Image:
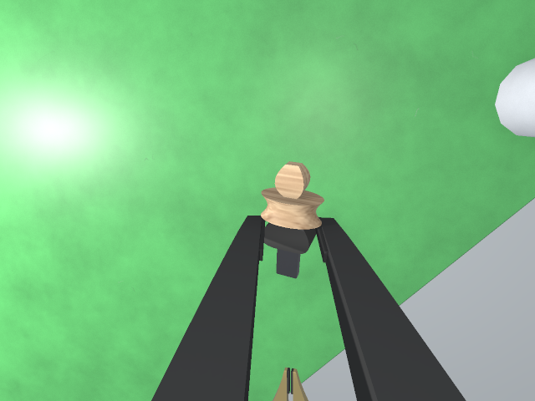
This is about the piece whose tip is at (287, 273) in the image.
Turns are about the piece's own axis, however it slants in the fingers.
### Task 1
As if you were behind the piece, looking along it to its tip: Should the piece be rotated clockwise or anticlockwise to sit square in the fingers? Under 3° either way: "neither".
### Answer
anticlockwise
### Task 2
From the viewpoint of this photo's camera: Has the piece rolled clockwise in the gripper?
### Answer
yes
